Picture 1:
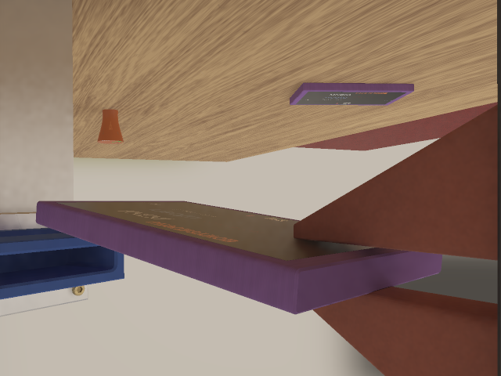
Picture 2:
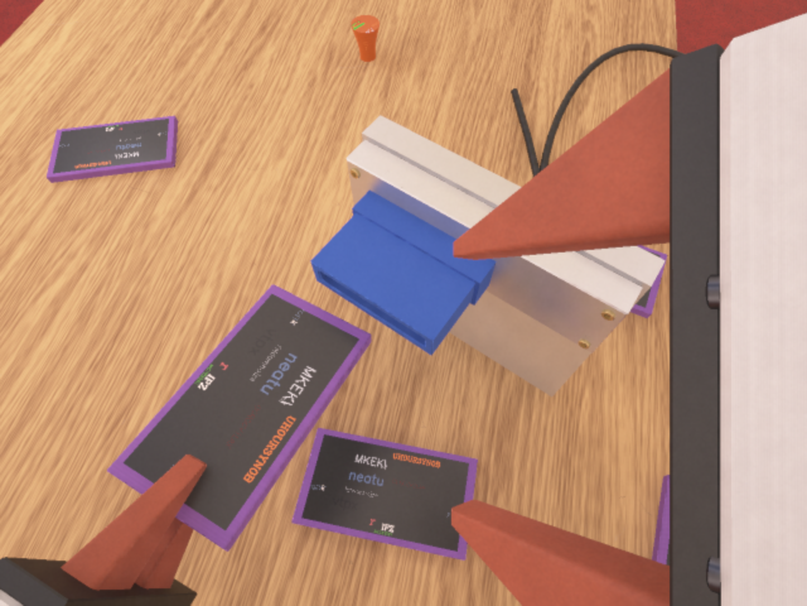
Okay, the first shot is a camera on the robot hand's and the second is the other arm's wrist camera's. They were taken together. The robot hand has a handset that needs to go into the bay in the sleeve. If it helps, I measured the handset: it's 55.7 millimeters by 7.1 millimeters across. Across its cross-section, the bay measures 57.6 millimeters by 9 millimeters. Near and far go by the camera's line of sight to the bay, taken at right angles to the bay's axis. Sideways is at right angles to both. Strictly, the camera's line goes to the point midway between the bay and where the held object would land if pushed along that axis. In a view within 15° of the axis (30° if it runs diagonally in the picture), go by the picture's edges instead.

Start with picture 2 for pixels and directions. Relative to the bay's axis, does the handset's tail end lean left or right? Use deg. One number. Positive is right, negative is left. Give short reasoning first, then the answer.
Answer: Tip at (321, 312)
50 mm back along its center line: (254, 397)
If it were straight, that would be at (247, 396)
The difference has a component of 6.8 px right
At about 2.35 px/mm, that's 6.8 / 2.35 = 2.9 mm
Its tail end leans asin(2.9 / 50) = 3° that way, so its tip points left
Final answer: 3
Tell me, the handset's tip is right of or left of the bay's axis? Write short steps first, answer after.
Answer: Tip at (321, 312), bay at (370, 308)
Gap along the axis ≈ 8.8 mm
Pushed straight in, it lands at (333, 298)
Its miss has a component of 34.4 px left
Scale that way ≈ 2.18 px/mm
Offset = 34.4 / 2.18 = 15.8 mm
Final answer: left
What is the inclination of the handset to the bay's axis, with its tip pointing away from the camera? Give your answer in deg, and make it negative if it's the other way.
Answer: 10
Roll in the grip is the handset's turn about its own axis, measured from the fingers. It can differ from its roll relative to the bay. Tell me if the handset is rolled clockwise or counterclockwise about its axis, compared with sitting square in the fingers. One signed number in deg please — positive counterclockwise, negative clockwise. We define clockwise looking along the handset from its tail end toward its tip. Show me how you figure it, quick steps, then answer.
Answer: Across its tip, its midline runs from (274, 287) to (371, 337)
Square in the fingers, that would run from (274, 288) to (371, 337)
So it's rolled about 0°
Final answer: 0
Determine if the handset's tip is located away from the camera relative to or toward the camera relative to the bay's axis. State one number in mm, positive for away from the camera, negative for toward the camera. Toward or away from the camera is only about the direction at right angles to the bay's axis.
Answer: 24.6
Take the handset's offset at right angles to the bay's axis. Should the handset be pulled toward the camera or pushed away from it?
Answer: pulled
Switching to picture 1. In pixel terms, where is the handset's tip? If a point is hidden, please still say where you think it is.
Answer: (118, 210)
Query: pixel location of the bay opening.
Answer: (38, 266)
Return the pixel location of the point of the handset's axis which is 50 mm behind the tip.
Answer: (213, 232)
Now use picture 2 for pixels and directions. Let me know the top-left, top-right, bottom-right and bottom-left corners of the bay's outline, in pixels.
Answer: (318, 270), (424, 339), (424, 347), (321, 280)
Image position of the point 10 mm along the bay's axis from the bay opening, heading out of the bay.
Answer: (356, 325)
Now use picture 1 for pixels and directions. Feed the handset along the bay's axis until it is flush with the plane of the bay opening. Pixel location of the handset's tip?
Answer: (103, 211)
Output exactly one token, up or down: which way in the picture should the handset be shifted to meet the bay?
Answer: down
